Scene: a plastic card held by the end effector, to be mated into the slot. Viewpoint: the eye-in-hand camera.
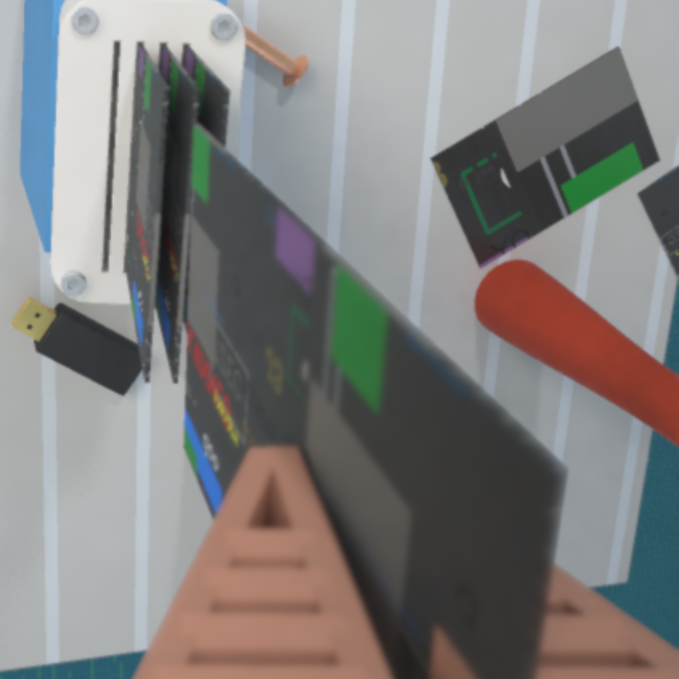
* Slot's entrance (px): x=111, y=160
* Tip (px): x=190, y=292
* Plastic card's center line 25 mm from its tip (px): x=237, y=372
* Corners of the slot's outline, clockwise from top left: x=114, y=45, x=120, y=45, x=108, y=269, x=102, y=269
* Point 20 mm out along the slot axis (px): x=116, y=186
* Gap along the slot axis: 68 mm
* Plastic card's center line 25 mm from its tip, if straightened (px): x=217, y=371
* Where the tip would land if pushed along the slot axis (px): x=150, y=170
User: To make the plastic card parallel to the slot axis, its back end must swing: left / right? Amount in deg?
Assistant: 6 degrees left
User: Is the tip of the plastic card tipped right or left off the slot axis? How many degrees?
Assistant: 6 degrees left
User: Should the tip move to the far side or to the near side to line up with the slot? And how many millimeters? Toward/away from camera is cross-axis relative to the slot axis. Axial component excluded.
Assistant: 5 mm to the near side
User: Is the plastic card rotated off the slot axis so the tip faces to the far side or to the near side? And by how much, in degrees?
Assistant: 2 degrees to the near side
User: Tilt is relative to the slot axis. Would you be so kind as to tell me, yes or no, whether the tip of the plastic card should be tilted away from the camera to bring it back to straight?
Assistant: Yes
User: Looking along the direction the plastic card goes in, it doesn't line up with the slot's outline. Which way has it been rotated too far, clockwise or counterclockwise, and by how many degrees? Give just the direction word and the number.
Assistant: counterclockwise 2
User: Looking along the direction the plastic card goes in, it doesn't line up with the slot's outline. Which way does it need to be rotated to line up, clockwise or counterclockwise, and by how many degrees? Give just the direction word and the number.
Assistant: clockwise 2
